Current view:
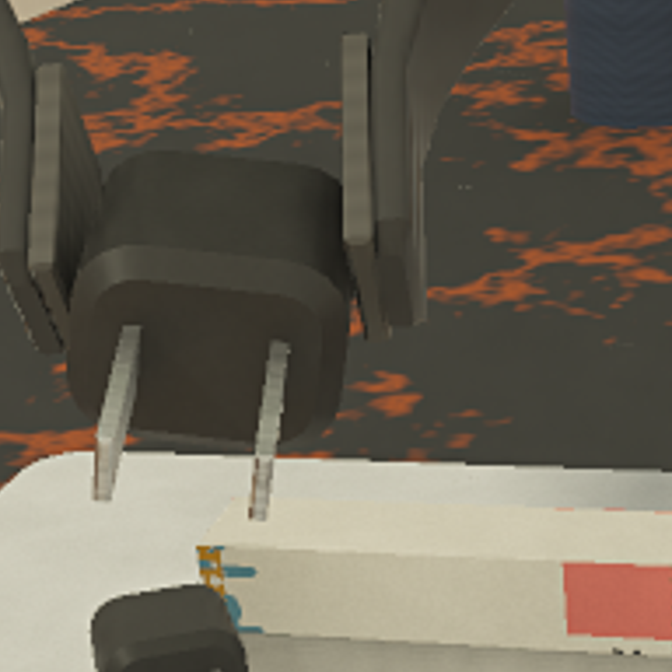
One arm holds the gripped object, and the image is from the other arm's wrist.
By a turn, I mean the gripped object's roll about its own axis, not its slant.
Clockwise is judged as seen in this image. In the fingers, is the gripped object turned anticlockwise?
No
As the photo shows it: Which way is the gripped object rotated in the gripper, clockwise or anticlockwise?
Clockwise
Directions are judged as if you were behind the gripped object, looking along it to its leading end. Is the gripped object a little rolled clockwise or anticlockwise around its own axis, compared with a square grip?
Anticlockwise
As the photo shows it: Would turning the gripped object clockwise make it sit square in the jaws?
No
